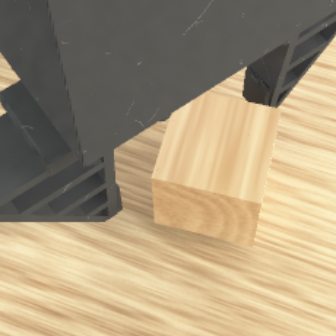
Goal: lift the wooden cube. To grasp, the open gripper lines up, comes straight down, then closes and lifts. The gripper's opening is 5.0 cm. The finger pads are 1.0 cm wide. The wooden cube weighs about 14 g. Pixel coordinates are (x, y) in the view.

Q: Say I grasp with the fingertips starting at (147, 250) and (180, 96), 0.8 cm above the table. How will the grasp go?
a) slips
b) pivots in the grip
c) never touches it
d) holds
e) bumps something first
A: d
